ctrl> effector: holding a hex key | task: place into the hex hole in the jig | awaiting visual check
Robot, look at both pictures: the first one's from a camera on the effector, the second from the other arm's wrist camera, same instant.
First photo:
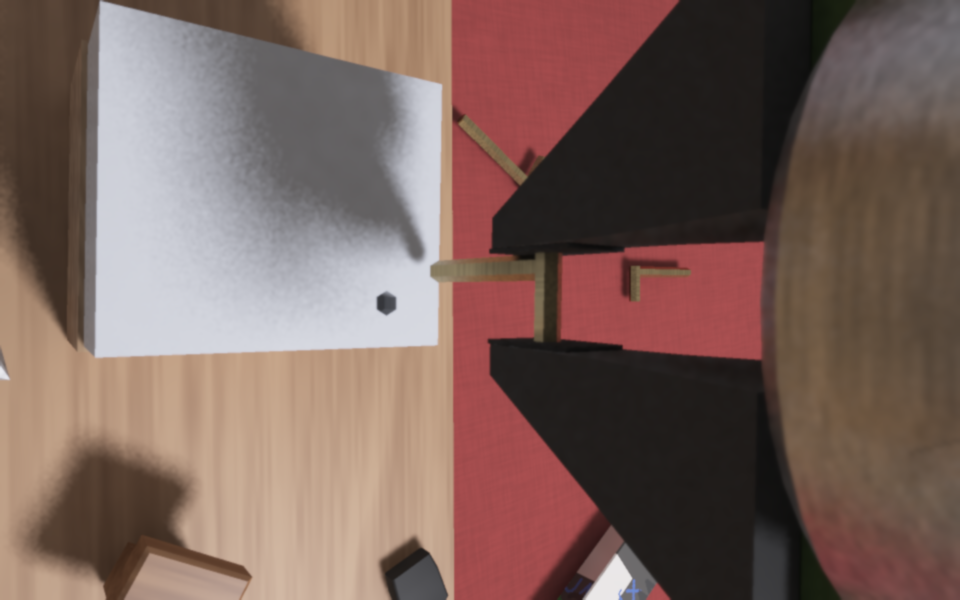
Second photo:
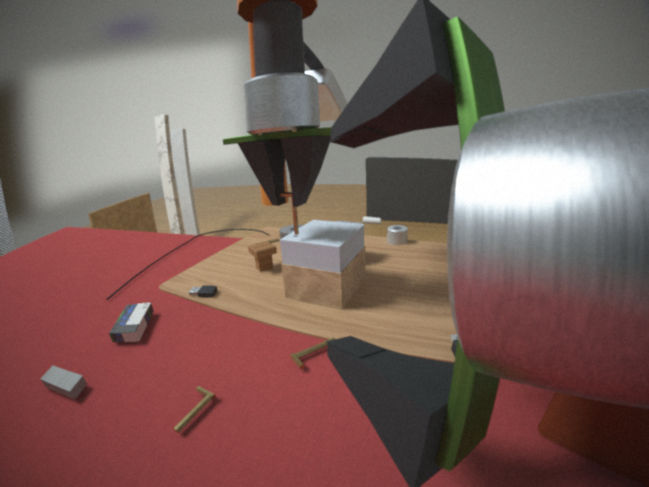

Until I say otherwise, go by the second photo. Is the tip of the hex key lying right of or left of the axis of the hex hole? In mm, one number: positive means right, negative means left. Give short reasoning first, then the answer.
Tip at (296, 234), hex hole at (295, 236)
Gap along the axis ≈ 5.5 mm
Pushed straight in, it lands at (297, 240)
Its miss has a component of 1.2 px right
Scale that way ≈ 1.09 px/mm
Offset = 1.2 / 1.09 = 1.1 mm
Answer: 1.1
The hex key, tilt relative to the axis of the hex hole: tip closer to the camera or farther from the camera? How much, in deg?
0°
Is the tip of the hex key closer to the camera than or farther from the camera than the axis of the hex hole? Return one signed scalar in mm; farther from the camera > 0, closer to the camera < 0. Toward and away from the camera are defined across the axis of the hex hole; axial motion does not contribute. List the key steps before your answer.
The second photo: tip at (296, 234), hex hole at (295, 236)
The first photo: tip at (437, 271), hex hole at (386, 303)
Let g be the gap along the axis, d the offset away from the second photo's camera, and s the offset to the right in the second photo
s ≈ 1.1 mm
In the second photo it looks 1.5 mm out along the axis: 0.95 g + 0.32 d = 1.5
In the first photo it looks 10.5 mm out along the axis: 0.46 g - 0.74 d - 0.49 s = 10.5
Solving: g = 5.5 mm, d = -11.5 mm
Answer: -11.5
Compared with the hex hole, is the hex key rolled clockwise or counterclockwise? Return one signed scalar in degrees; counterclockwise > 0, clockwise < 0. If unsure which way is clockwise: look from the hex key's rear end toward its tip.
0
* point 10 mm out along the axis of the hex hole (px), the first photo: (409, 304)
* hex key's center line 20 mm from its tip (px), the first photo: (492, 269)
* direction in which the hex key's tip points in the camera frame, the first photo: [-0.58, -0.02, 0.81]
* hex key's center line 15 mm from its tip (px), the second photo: (295, 218)
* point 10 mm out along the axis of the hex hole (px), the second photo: (294, 225)
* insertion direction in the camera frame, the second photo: [0.05, 0.93, 0.35]
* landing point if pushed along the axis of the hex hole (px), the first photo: (424, 272)
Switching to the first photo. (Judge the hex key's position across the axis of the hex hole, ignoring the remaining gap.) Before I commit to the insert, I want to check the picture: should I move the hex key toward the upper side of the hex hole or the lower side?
Move it toward the lower side in the picture.
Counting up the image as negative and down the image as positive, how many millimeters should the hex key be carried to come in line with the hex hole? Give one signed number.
+6.7 mm
